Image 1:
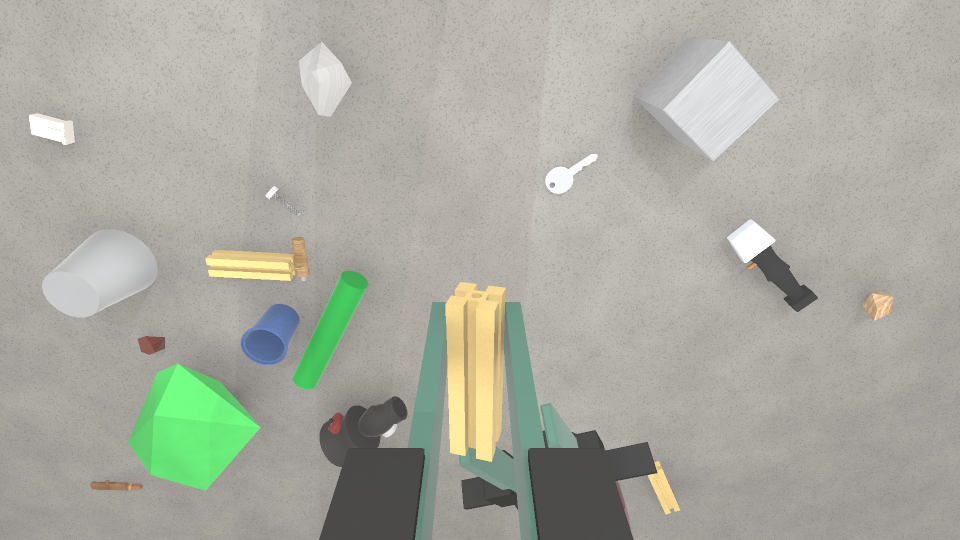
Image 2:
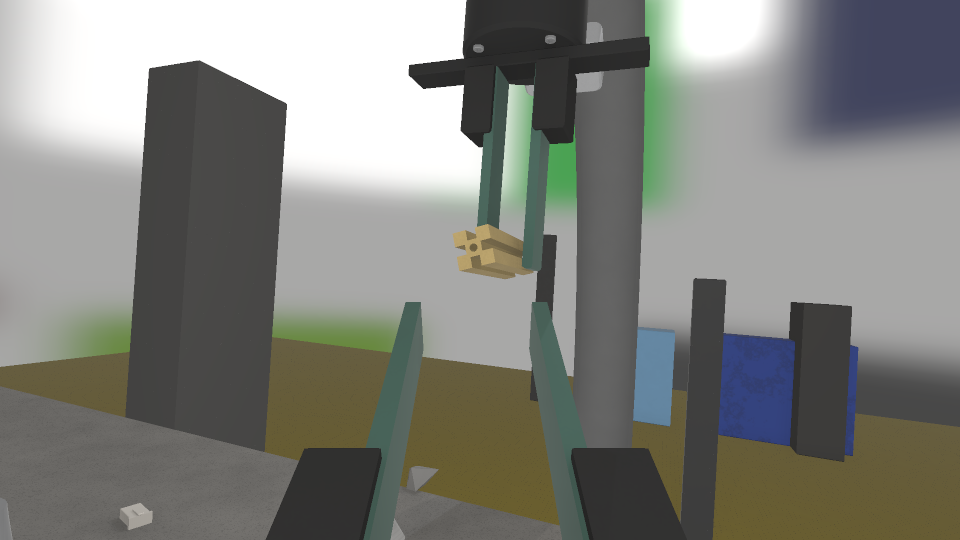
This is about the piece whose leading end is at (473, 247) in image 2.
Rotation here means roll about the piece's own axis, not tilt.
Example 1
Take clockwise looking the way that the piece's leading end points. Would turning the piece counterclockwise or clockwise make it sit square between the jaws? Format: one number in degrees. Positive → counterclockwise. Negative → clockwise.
16
